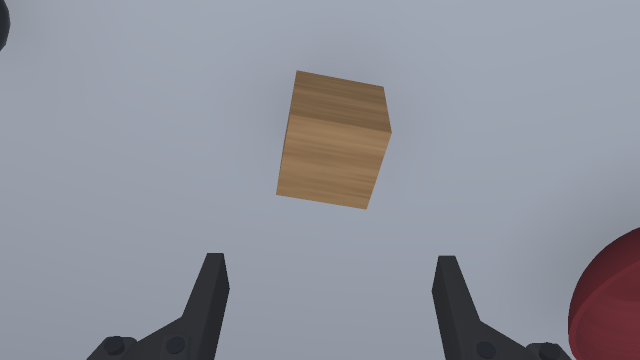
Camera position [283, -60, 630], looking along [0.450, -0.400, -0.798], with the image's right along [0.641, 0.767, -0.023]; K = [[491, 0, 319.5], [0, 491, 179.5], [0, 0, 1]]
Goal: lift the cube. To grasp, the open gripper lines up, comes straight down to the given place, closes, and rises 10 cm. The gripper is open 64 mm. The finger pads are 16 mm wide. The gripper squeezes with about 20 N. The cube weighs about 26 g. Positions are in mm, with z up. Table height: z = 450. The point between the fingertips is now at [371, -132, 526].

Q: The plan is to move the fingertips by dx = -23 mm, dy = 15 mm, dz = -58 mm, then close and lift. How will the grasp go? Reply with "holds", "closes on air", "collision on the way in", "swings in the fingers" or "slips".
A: holds

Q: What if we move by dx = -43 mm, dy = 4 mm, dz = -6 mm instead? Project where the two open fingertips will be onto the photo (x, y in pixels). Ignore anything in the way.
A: [126, 164] and [358, 165]

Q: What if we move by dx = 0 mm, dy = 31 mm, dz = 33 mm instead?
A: [295, 322] and [577, 326]
